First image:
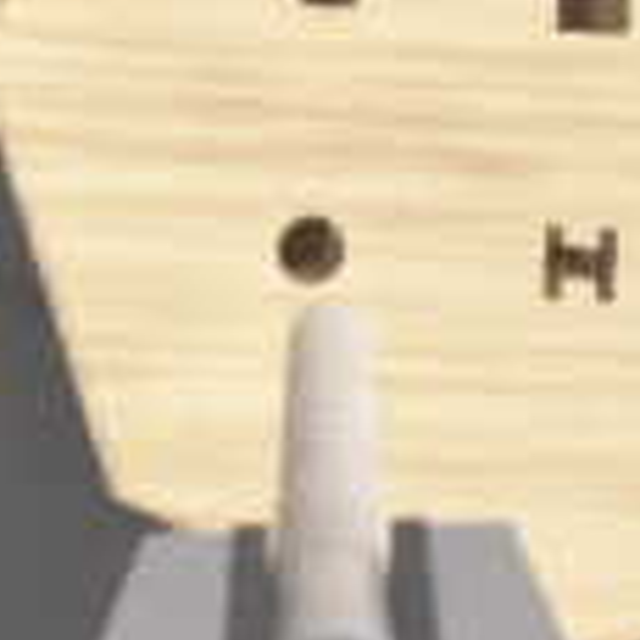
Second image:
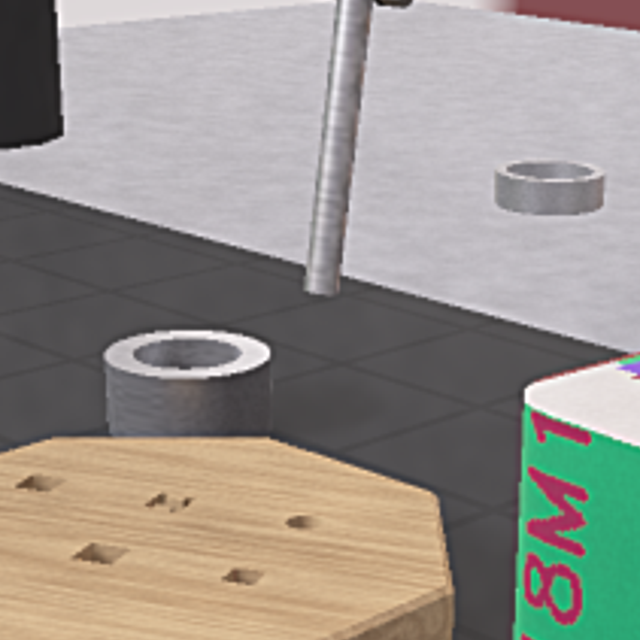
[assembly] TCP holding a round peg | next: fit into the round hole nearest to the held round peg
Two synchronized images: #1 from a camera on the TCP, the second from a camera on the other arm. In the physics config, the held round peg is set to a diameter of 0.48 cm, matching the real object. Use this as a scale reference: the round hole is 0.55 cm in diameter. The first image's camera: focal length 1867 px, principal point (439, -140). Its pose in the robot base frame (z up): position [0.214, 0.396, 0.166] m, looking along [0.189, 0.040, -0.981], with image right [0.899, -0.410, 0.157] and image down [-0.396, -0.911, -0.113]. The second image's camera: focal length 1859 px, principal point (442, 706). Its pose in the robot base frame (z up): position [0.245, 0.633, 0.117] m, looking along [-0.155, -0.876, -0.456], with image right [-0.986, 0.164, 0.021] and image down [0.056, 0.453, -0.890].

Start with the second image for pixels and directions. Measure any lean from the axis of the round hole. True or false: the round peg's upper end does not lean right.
false
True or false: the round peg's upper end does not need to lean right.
true
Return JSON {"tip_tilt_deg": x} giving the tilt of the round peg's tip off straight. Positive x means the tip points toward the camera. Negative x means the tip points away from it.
{"tip_tilt_deg": 5}
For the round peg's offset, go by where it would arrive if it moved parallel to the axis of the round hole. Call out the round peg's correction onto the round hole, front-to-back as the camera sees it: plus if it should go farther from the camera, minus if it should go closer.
-1.5 mm
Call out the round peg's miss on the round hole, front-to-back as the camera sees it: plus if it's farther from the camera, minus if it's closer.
+1.5 mm
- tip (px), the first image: (326, 340)
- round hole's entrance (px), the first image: (311, 250)
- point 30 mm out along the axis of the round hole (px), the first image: (353, 293)
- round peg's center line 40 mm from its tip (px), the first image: (331, 605)
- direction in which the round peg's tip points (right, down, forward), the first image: [-0.07, -0.01, 1.00]
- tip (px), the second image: (321, 291)
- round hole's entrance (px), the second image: (304, 522)
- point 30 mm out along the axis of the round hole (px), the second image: (301, 321)
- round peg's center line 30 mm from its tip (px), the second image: (347, 66)
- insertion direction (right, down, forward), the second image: [-0.02, 0.89, 0.46]
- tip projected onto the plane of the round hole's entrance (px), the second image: (323, 518)
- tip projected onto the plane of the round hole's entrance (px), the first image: (284, 280)
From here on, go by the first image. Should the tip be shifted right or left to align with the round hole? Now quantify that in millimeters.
right, 2.1 mm
